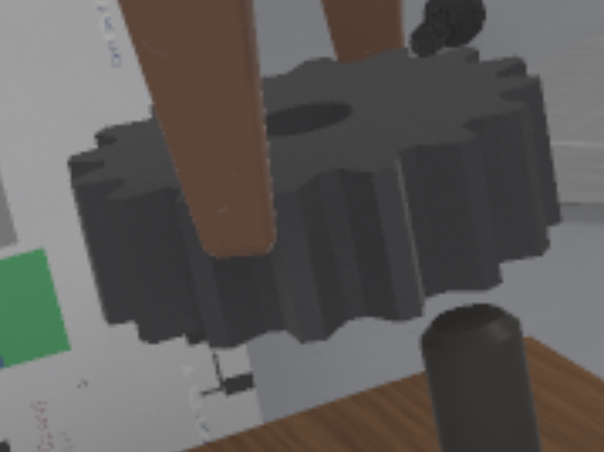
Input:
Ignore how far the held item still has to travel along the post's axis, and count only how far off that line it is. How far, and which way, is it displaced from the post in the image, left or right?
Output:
16 mm left
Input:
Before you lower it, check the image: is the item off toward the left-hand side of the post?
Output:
Yes
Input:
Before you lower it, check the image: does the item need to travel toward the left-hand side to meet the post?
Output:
No
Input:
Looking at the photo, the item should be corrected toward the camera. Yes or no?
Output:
Yes
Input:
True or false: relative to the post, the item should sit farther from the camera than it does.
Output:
False
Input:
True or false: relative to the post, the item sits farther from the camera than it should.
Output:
True
